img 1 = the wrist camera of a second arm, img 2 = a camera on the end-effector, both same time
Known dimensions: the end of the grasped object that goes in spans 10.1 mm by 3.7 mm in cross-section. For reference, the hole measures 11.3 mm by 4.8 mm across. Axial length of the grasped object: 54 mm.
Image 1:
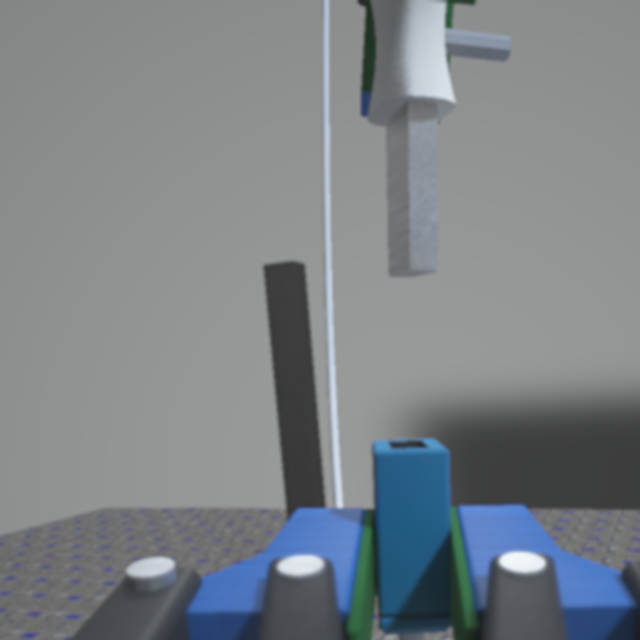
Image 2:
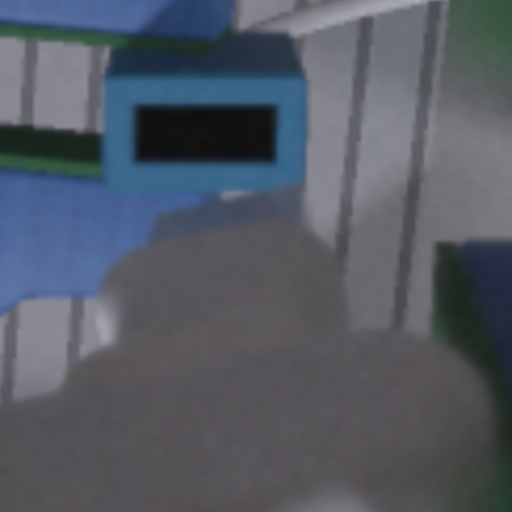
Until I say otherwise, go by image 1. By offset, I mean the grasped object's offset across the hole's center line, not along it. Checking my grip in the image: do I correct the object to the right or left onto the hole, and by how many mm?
Left, 1.1 mm
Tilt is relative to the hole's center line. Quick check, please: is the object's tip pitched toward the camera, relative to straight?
No
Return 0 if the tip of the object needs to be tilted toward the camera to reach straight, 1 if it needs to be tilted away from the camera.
0
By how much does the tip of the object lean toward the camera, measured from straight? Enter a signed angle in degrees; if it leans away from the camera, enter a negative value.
-4°
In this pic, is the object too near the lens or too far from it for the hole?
Too far
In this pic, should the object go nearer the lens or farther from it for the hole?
Nearer
